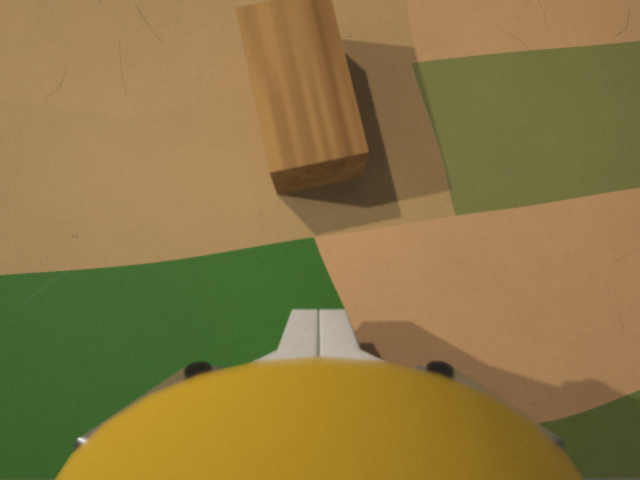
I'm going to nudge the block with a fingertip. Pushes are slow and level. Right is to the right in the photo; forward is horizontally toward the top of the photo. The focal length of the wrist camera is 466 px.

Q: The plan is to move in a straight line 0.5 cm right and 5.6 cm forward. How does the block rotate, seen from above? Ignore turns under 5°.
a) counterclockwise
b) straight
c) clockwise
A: a
